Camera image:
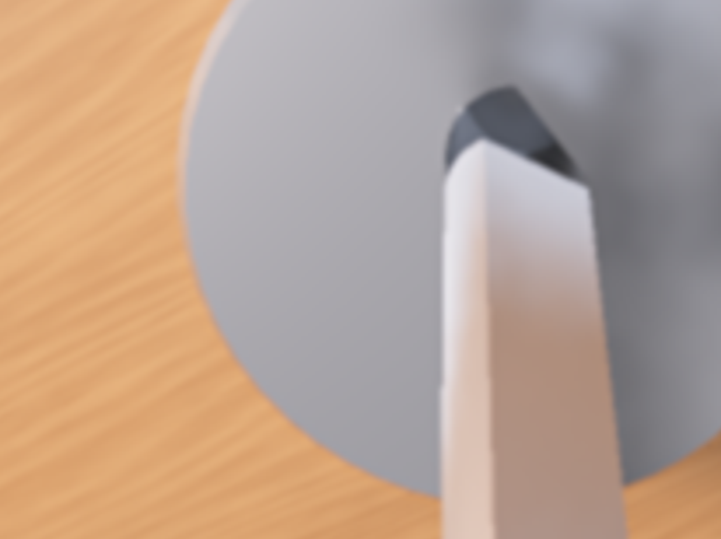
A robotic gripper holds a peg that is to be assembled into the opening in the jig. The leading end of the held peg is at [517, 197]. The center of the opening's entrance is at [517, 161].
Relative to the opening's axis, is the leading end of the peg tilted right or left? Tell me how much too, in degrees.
5 degrees left

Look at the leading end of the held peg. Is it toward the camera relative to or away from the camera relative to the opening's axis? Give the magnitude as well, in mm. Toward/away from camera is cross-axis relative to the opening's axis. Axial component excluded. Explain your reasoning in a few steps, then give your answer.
Leading end at [517, 197], opening at [517, 161]
Gap along the axis ≈ 19.1 mm
Pushed straight in, it lands at [521, 151]
Its miss has a component of 11.0 px toward the camera
Scale that way ≈ 6.7 px/mm
Offset = 11.0 / 6.7 = 1.6 mm
=> 1.6 mm toward

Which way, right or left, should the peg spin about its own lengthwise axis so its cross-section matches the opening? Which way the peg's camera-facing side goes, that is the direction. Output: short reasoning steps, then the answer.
Across its leading end, its midline runs from [453, 168] to [577, 225]
Matched to the opening, that would run from [470, 148] to [560, 242]
So it's rolled about 22° left
=> right

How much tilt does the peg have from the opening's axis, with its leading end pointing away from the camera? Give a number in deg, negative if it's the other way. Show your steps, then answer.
If it were straight, the peg would be seen about 20° from end-on
It's seen about 34° from end-on
Its rear end leans 34 - 20 = 14° away from the camera, so its leading end points toward the camera
=> -14

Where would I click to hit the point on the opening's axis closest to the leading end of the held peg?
[512, 208]
